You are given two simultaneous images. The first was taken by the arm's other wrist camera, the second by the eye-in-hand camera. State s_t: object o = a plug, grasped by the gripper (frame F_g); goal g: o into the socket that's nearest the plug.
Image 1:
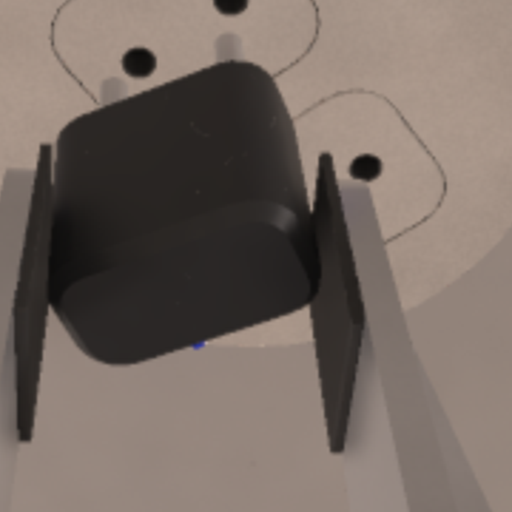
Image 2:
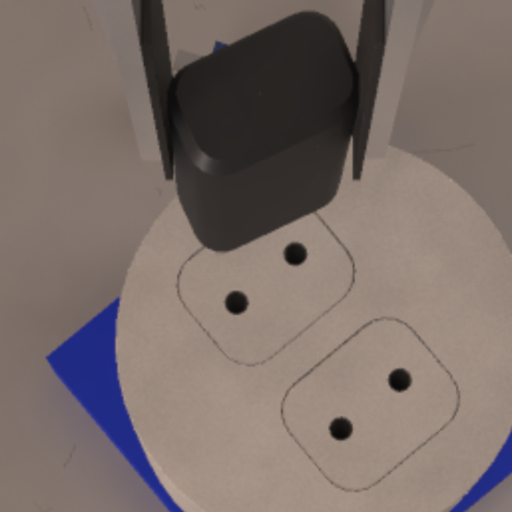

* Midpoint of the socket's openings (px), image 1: [184, 31]
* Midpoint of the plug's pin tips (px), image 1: [170, 65]
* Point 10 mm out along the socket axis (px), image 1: [184, 59]
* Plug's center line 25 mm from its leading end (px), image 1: [176, 162]
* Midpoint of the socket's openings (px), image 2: [265, 278]
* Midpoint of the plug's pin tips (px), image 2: [255, 229]
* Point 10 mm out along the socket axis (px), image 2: [266, 257]
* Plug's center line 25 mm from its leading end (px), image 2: [259, 171]
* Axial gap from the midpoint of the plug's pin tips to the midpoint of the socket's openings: 17.4 mm
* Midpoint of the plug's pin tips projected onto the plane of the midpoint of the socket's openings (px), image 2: [256, 267]
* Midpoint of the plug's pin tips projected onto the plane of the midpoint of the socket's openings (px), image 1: [170, 16]

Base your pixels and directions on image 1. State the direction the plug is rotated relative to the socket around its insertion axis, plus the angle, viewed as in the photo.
clockwise, 14°

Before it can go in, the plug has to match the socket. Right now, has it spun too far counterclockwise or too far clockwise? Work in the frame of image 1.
clockwise

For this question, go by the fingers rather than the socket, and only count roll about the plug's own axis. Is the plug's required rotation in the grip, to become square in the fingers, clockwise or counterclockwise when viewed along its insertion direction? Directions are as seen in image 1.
Clockwise

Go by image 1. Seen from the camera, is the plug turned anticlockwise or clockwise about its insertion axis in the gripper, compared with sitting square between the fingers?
Anticlockwise

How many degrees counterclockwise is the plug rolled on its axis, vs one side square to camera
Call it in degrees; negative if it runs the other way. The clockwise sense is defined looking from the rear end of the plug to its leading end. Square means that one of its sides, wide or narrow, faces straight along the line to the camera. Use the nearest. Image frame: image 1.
20

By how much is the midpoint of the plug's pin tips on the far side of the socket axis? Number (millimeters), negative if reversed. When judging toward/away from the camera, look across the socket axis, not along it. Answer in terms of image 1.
-2.7

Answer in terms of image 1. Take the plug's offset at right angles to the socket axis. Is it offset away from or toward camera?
Toward

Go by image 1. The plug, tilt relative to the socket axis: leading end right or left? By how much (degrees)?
2° left

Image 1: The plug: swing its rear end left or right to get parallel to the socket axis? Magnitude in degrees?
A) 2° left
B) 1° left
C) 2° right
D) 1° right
A

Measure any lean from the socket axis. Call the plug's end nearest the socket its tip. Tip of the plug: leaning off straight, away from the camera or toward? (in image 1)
Toward

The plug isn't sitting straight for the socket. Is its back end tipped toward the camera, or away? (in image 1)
Away

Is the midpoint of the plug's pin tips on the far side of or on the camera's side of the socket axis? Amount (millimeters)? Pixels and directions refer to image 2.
2.6 mm to the far side

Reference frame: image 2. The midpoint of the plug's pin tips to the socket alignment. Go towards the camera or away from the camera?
Towards
